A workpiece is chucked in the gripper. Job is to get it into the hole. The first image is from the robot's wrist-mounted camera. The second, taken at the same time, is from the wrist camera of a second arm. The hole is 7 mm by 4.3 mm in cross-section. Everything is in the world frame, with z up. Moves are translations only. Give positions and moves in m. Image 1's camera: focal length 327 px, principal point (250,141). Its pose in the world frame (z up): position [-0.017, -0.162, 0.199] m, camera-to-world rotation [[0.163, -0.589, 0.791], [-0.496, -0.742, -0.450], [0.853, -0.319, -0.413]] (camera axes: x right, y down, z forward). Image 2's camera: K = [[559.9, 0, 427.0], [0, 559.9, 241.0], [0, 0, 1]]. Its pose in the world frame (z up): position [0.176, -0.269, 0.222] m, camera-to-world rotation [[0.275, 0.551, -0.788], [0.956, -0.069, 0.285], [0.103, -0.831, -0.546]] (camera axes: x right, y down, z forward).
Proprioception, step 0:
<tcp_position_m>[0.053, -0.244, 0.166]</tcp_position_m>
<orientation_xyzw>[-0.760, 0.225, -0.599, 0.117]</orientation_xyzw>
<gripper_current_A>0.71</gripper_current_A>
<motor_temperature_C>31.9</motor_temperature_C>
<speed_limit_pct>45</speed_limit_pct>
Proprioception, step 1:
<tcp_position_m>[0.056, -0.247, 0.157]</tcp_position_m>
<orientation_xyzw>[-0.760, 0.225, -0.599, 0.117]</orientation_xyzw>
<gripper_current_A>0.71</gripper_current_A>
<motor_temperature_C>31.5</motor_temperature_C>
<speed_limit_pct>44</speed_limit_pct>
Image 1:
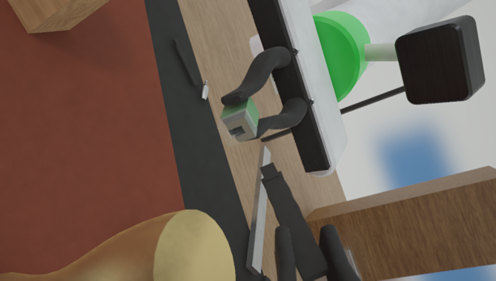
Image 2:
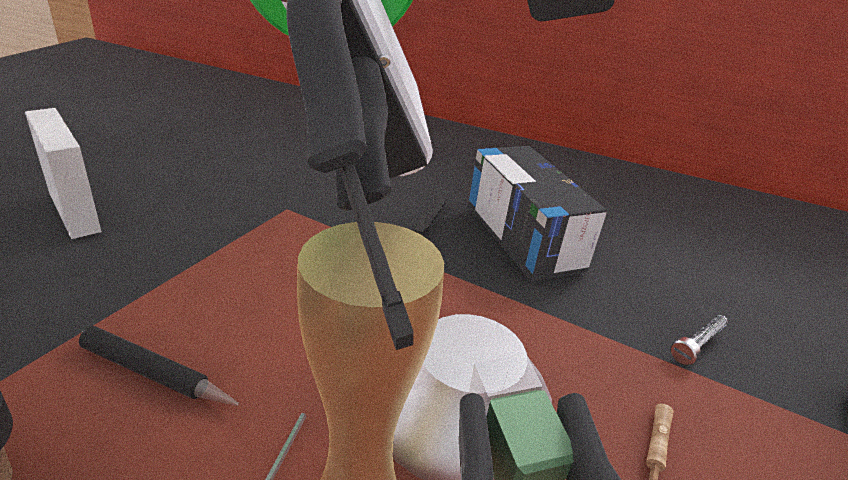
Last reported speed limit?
44%
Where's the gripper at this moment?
[0.056, -0.247, 0.157]
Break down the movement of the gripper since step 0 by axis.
[0.003, -0.003, -0.009]
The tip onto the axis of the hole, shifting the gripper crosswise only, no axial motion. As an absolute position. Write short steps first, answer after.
Now at [0.056, -0.247, 0.157]
Move by [-0.001, 0.019, -0.006]
x: 0.056 - 0.001 = 0.055
y: -0.247 + 0.019 = -0.228
z: 0.157 - 0.006 = 0.151
So: [0.055, -0.228, 0.151]
